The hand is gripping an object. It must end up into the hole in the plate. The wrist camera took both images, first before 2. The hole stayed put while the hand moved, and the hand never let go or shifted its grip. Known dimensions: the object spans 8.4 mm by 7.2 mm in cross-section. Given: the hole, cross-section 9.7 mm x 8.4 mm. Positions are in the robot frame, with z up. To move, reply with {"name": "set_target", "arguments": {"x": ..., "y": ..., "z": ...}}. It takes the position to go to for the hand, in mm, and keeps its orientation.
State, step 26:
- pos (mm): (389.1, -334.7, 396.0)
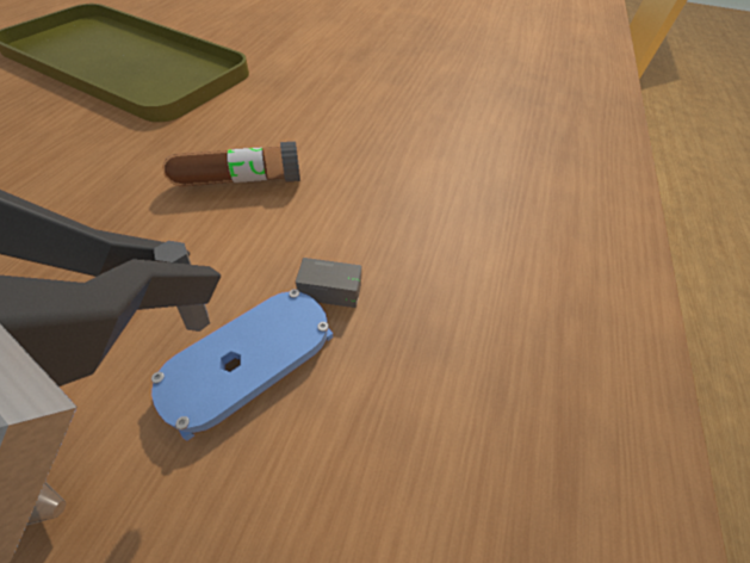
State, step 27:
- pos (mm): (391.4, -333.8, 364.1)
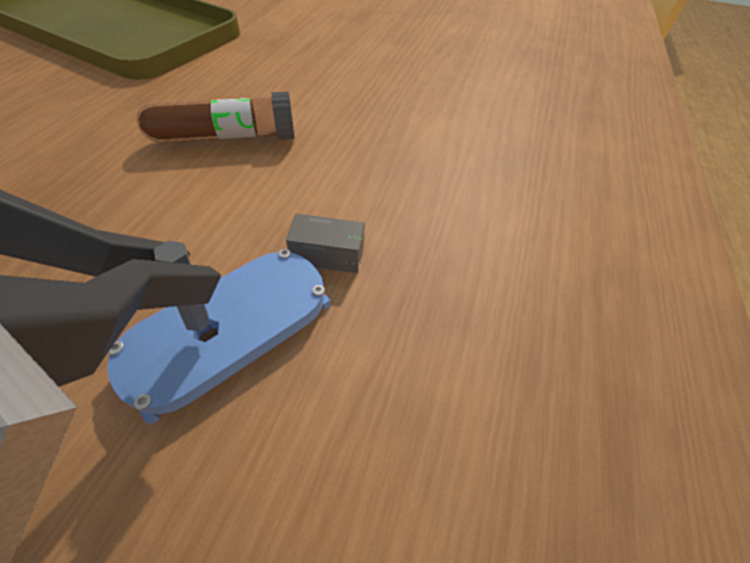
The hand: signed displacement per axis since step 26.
(2.3, 0.9, -31.9)
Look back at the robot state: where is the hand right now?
(391.4, -333.8, 364.1)
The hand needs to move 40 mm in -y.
{"name": "set_target", "arguments": {"x": 391.4, "y": -373.8, "z": 364.1}}
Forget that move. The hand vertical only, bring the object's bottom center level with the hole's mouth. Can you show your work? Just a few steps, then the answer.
Now at (391.4, -333.8, 364.1)
Move by (0.0, 0.0, -7.9)
x: 391.4 + 0.0 = 391.4
y: -333.8 + 0.0 = -333.8
z: 364.1 - 7.9 = 356.2
So: {"name": "set_target", "arguments": {"x": 391.4, "y": -333.8, "z": 356.2}}
